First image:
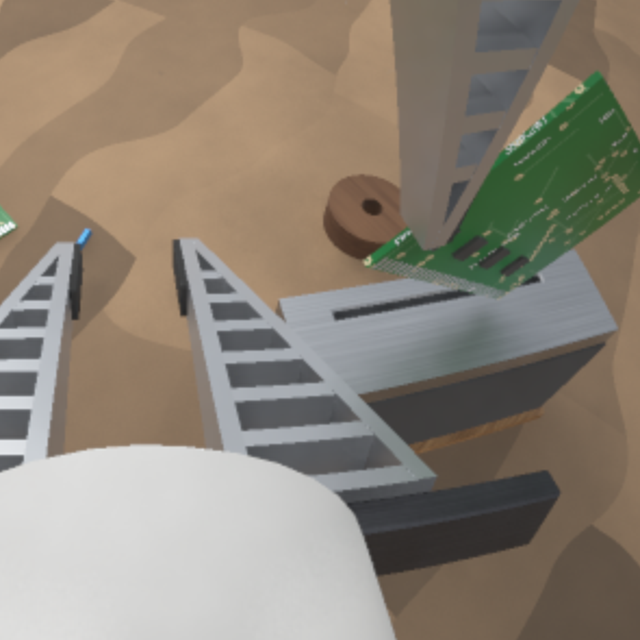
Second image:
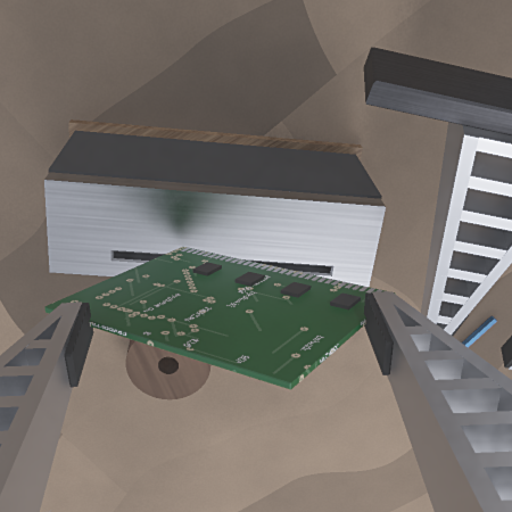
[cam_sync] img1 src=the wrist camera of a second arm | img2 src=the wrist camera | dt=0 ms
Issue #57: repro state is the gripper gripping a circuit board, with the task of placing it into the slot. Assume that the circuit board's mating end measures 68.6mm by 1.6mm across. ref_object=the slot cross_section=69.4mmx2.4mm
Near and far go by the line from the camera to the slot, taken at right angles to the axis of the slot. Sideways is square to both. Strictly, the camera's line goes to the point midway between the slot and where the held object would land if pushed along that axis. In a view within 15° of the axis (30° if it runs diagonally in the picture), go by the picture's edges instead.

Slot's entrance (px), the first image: [447, 294]
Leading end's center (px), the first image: [444, 284]
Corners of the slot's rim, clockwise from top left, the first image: [335, 310], [537, 273], [541, 280], [338, 318]
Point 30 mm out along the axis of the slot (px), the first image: [489, 224]
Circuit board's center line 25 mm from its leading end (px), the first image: [528, 222]
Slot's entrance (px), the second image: [223, 263]
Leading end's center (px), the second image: [280, 270]
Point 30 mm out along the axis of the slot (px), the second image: [224, 309]
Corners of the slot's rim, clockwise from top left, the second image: [114, 252], [330, 267], [328, 274], [114, 259]
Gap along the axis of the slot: 22.6 mm
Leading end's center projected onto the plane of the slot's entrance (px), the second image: [274, 238]
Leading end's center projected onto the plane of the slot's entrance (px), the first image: [413, 334]
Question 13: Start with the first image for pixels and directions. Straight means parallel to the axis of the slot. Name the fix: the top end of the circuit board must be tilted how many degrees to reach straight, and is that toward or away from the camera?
27 degrees toward the camera
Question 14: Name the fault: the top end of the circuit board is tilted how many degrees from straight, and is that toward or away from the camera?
27 degrees away from the camera
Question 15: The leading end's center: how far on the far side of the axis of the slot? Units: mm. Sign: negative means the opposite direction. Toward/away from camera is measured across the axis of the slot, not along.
-17.8
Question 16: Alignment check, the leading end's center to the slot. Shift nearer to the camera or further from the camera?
Further
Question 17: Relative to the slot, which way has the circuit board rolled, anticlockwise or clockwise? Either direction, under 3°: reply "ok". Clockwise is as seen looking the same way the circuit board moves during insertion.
Anticlockwise
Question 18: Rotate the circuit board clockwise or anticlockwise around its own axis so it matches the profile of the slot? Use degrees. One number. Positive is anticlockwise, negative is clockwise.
-7
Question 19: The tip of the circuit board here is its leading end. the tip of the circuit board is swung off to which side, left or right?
left
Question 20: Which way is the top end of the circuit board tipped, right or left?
It's tipped right.
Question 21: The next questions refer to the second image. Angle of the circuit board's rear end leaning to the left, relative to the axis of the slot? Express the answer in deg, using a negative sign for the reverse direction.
34
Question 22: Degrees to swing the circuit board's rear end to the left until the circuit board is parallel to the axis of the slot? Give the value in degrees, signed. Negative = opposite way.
-34
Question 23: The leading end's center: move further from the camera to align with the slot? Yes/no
Yes
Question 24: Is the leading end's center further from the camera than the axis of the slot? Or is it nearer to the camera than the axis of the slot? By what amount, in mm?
6.6 mm nearer
